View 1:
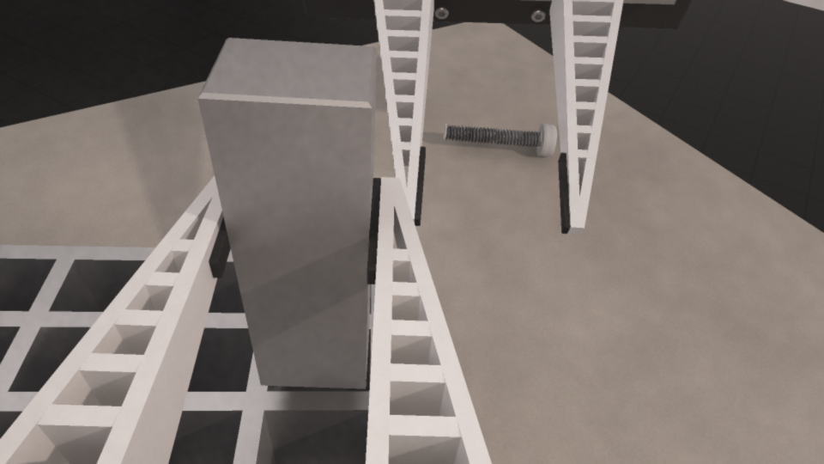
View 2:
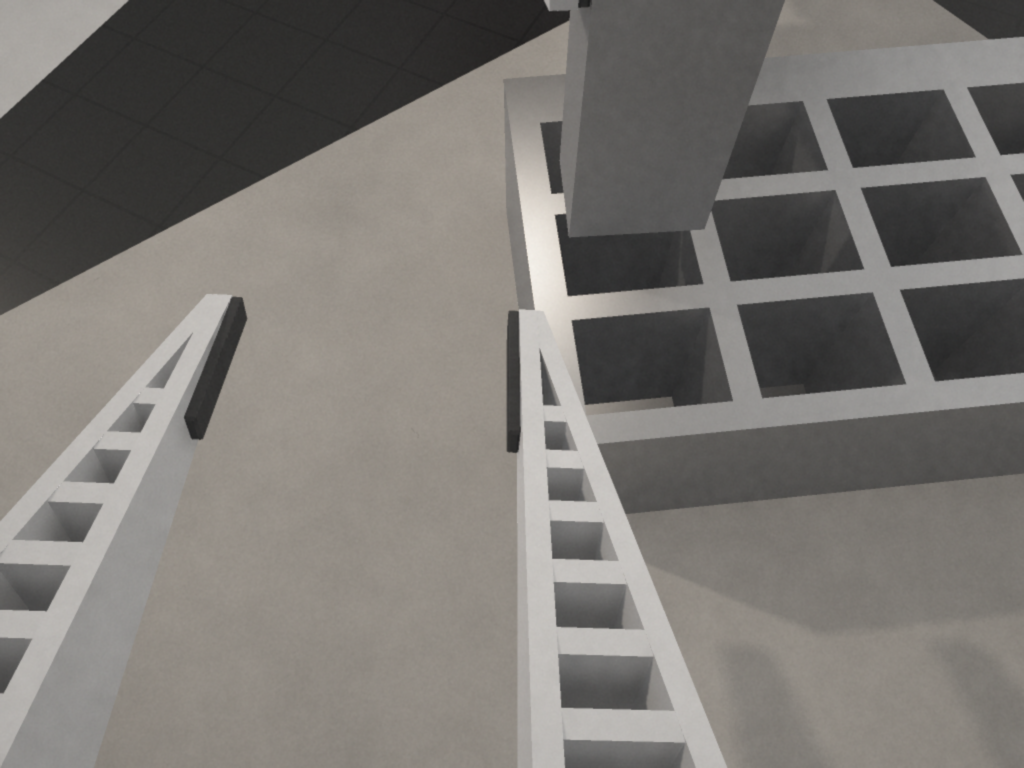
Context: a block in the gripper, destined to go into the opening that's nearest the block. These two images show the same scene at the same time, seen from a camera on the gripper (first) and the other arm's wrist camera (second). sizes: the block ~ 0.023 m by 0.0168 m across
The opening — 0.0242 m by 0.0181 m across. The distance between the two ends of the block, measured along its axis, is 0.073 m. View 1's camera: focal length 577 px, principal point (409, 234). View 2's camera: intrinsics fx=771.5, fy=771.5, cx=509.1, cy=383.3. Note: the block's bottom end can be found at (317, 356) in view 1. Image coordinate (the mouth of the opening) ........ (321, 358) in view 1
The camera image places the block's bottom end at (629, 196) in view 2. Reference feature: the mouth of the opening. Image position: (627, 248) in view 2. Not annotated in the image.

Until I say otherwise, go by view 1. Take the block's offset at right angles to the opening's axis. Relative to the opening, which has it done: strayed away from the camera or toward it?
toward
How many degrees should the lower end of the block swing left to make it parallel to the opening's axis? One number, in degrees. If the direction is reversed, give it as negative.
0
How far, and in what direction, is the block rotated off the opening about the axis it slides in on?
2 degrees clockwise
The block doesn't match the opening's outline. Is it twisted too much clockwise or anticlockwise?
clockwise
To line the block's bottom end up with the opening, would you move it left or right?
right
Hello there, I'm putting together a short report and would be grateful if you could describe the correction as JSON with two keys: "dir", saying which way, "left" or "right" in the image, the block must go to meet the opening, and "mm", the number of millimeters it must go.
{"dir": "right", "mm": 0.8}
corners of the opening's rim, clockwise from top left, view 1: (276, 328), (370, 329), (370, 391), (266, 391)
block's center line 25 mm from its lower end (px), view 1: (312, 285)
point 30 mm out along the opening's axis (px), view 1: (315, 279)
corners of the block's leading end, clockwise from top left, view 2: (563, 165), (684, 158), (699, 229), (571, 236)
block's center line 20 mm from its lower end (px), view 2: (647, 108)
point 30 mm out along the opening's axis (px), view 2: (653, 125)
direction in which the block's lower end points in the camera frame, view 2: [0.01, 0.44, 0.90]
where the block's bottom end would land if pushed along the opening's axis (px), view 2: (623, 226)
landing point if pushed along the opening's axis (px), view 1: (319, 375)
